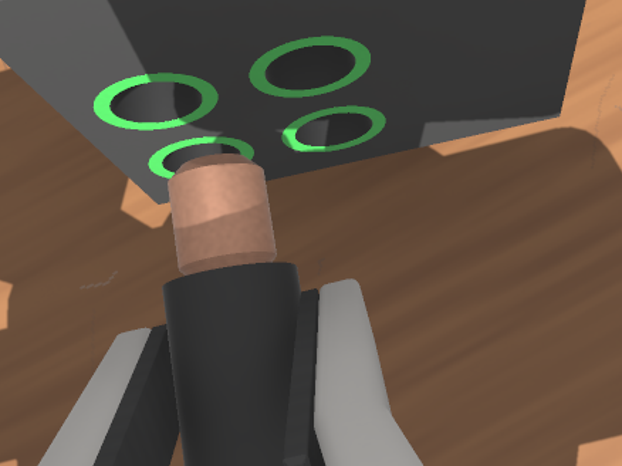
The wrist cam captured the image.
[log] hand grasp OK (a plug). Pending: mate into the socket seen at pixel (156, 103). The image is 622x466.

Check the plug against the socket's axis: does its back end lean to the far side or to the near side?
Far side
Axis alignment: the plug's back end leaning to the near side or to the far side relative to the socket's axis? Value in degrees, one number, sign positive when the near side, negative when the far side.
-7
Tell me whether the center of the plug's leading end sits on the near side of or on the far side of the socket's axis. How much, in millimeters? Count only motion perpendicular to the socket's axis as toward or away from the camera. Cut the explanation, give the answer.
Near side, 5.6 mm
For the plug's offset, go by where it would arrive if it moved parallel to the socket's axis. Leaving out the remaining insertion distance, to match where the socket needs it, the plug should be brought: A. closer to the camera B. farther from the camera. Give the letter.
B
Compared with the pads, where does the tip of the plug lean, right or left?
Right
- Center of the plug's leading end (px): [214, 164]
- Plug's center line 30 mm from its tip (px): [250, 415]
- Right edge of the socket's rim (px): [202, 97]
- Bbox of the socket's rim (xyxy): [109, 81, 202, 123]
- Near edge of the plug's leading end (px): [213, 154]
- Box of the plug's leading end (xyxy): [180, 153, 247, 173]
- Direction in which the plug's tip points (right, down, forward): [-0.17, -0.96, 0.23]
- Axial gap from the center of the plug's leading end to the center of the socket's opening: 11.9 mm
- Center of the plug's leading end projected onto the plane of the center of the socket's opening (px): [202, 77]
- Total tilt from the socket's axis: 7°
